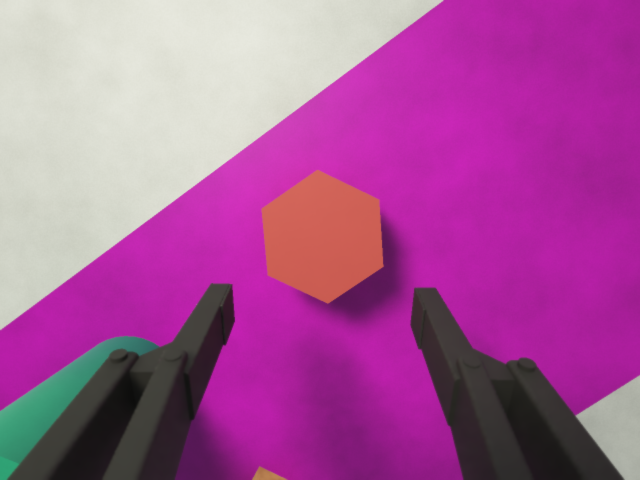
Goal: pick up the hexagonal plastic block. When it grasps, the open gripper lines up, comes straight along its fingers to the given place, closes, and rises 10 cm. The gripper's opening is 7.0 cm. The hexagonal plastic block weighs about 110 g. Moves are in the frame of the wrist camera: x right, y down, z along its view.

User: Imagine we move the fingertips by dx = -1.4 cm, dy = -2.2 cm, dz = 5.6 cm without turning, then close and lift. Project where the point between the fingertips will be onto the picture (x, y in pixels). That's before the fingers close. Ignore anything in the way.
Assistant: [296, 247]

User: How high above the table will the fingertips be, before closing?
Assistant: 2.9 cm

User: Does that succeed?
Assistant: No.

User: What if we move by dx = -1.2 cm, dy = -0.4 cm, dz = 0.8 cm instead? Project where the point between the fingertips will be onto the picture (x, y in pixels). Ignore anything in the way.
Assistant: [293, 291]

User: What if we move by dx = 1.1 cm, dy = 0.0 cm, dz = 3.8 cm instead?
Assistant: [344, 292]

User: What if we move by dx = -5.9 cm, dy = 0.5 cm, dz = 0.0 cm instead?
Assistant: [172, 317]
